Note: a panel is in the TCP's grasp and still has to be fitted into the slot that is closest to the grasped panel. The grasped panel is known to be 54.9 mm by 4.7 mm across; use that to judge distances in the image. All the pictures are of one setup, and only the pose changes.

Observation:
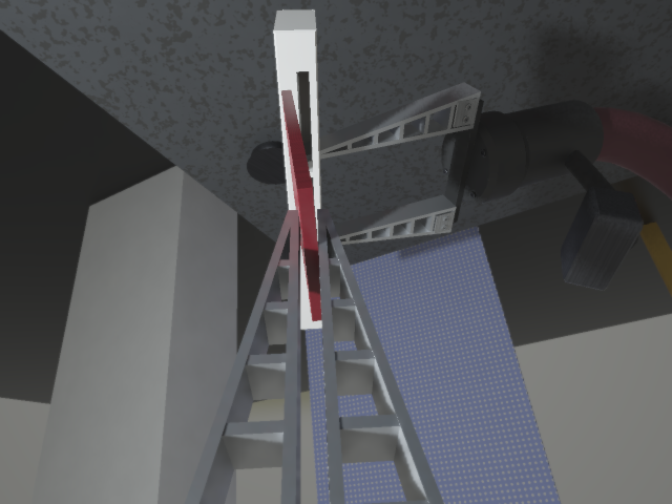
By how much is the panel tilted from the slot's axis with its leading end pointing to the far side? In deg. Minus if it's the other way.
+4
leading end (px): (292, 146)
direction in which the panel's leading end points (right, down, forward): [-0.14, -0.60, 0.78]
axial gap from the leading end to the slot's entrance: 24 mm

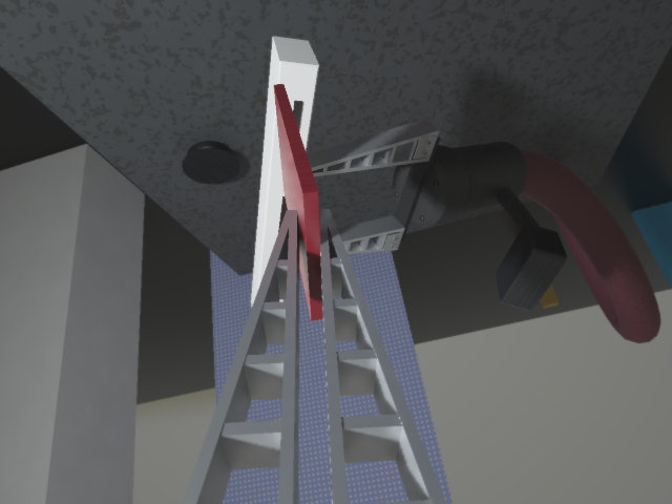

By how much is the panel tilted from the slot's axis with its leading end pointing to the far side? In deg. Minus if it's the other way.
+3
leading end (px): (283, 141)
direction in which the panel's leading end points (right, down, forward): [-0.19, -0.63, 0.75]
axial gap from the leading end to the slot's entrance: 26 mm

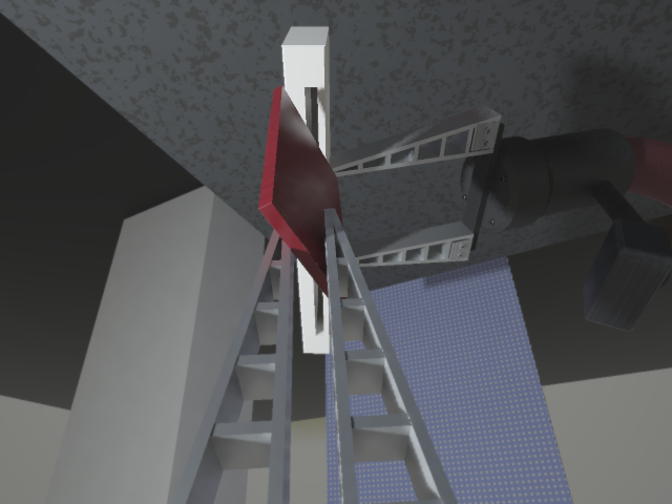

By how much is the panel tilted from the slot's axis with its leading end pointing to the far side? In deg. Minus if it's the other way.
-2
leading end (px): (307, 136)
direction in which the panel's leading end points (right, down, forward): [-0.05, -0.66, 0.75]
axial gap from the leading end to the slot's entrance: 12 mm

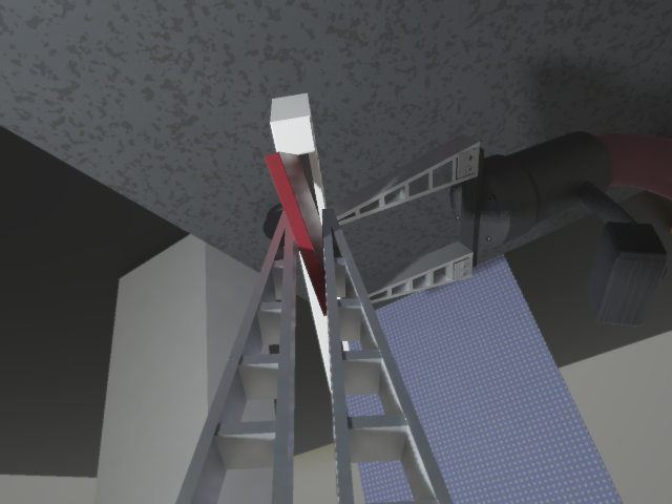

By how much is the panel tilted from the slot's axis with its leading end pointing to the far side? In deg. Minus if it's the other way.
+23
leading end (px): (310, 206)
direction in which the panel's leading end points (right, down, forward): [-0.02, -0.22, 0.98]
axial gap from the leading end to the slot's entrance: 11 mm

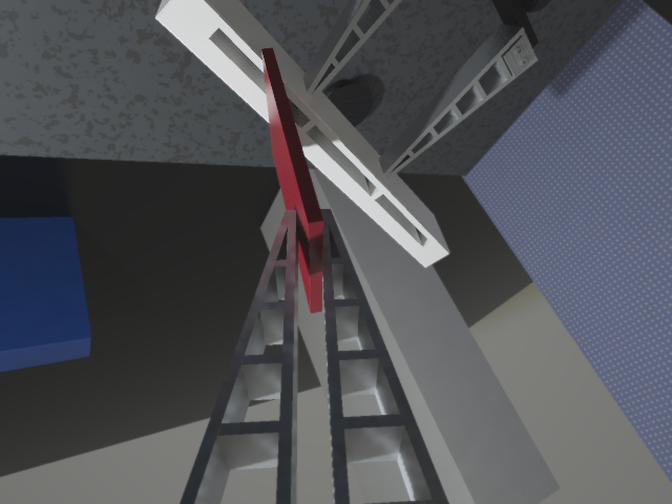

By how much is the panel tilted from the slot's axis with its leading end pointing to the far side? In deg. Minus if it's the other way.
-8
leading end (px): (272, 106)
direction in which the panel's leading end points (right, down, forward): [-0.23, -0.80, 0.55]
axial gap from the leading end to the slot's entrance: 4 mm

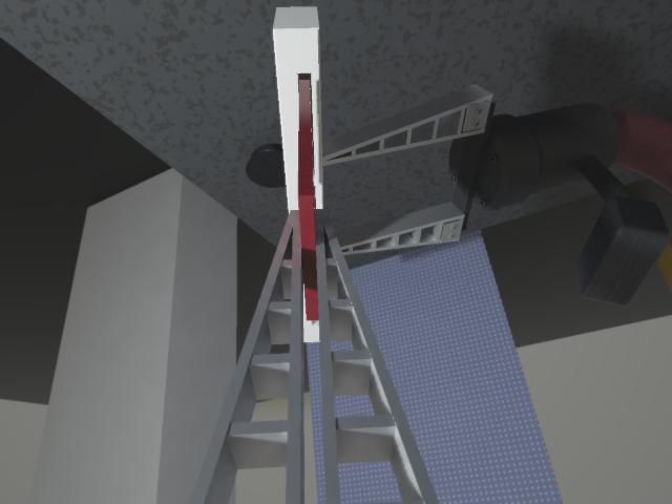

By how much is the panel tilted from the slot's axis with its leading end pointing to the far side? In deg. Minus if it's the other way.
0
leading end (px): (307, 137)
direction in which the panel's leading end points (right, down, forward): [-0.05, -0.66, 0.75]
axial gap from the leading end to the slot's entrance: 6 mm
